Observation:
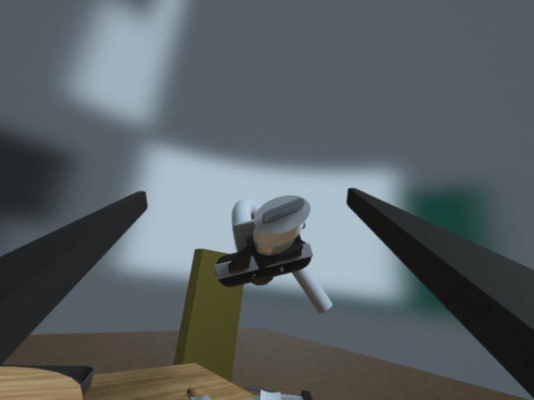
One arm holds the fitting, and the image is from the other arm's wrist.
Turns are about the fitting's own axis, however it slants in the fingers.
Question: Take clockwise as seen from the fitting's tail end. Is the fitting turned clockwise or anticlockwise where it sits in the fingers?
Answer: Clockwise

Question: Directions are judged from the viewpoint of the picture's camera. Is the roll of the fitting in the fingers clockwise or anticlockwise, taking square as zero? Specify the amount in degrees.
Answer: 11 deg anticlockwise

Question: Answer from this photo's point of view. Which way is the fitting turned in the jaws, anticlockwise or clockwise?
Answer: Anticlockwise

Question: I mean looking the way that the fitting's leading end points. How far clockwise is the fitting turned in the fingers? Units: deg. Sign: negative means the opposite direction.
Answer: 11
